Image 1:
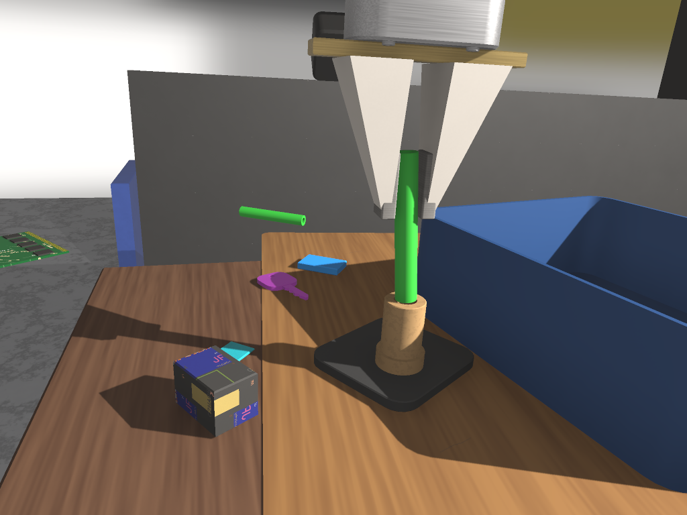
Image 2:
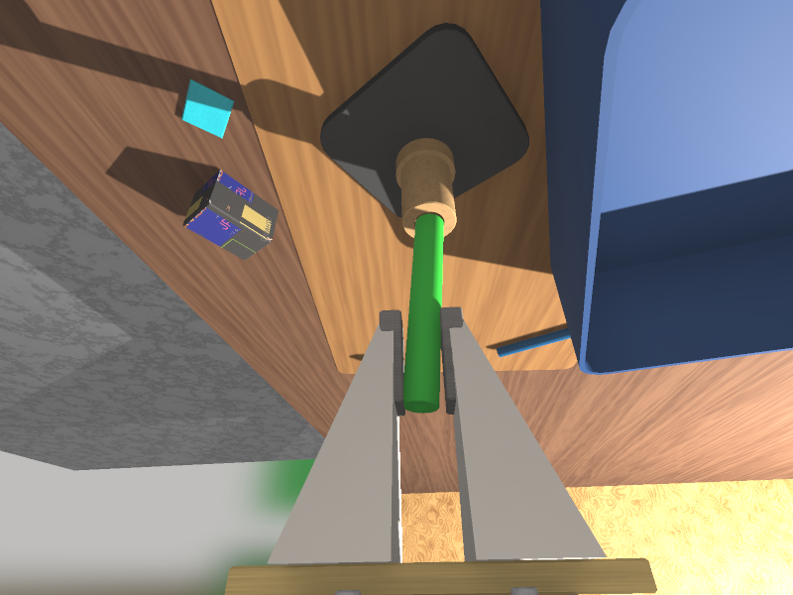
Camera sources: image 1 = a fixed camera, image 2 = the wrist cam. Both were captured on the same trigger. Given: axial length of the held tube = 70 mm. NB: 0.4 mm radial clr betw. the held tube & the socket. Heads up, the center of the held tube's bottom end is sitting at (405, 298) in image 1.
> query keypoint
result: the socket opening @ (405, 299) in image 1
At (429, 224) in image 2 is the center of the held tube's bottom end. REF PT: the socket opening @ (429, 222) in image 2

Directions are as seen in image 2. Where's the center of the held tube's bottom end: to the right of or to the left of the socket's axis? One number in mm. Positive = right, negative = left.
0
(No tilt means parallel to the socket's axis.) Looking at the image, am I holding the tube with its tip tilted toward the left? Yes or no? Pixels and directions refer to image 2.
No
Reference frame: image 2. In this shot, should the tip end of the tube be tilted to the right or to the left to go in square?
It should be tilted to the left.
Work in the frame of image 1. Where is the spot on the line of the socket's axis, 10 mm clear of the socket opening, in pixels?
(407, 280)
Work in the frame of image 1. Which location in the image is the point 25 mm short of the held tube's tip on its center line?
(406, 249)
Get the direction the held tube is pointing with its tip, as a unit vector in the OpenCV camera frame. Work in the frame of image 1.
[0.04, 0.94, 0.35]
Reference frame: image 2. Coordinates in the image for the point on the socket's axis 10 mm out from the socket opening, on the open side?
(430, 243)
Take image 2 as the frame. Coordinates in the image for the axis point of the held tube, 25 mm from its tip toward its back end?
(426, 277)
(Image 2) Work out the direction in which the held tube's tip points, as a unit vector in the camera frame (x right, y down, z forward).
[0.08, -0.83, 0.56]
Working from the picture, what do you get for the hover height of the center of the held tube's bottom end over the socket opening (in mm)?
1
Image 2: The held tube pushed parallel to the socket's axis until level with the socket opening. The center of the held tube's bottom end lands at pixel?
(429, 222)
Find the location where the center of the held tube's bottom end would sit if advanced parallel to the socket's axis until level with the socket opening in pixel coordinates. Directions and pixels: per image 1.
(405, 299)
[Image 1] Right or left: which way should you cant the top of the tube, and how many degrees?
Right, 5.0 degrees
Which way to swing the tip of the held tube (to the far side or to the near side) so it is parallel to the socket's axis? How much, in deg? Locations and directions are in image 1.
1.7° to the near side
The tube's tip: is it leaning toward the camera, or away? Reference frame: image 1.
away
